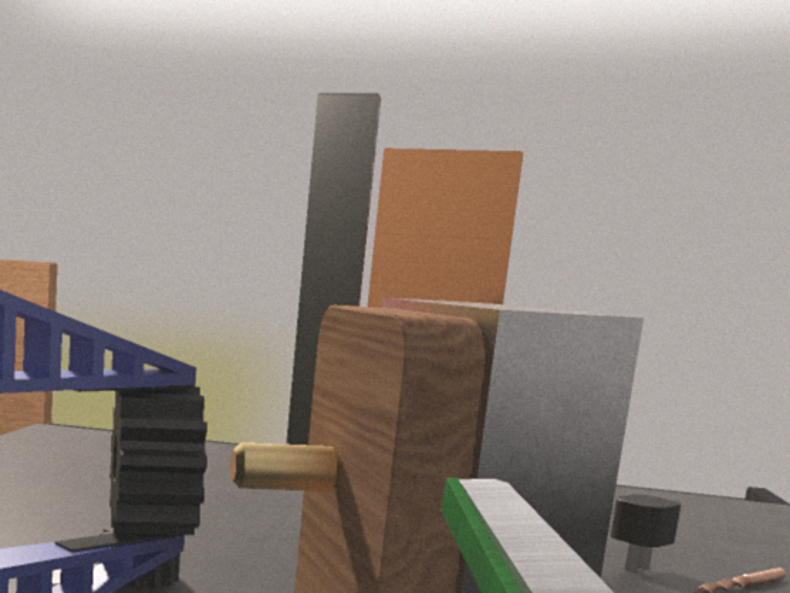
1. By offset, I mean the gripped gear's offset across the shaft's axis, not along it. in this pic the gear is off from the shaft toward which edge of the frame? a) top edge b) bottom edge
a

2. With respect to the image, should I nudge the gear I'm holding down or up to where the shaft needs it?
down

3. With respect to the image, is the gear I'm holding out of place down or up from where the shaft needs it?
up
